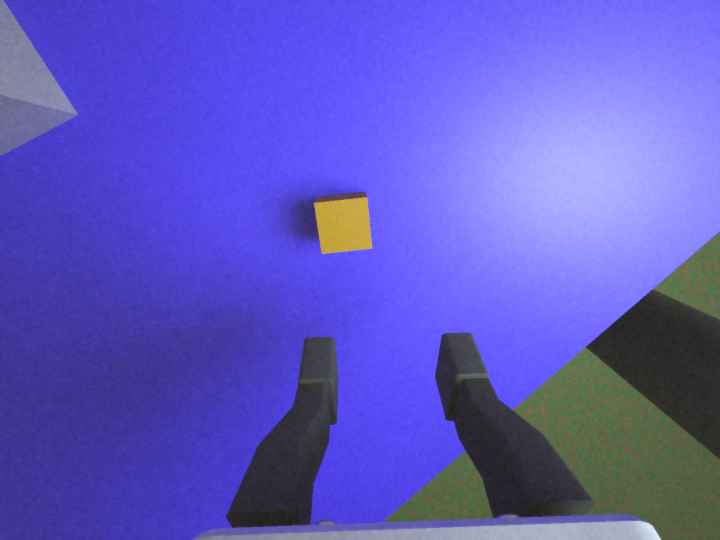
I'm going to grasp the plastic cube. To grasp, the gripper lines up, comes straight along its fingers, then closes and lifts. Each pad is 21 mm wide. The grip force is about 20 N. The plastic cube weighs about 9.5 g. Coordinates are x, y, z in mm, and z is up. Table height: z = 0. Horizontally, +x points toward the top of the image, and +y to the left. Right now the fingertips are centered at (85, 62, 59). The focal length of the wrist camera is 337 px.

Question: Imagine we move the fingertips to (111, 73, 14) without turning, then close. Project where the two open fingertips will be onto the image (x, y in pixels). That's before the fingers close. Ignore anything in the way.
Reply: (316, 253) and (395, 251)

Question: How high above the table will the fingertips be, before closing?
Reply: 14 mm

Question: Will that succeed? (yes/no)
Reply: yes

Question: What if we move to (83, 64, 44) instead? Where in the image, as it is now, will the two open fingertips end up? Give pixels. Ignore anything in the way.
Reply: (333, 342) and (422, 339)

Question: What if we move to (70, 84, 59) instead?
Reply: (279, 396) and (376, 393)

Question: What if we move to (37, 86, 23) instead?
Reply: (294, 402) and (366, 400)
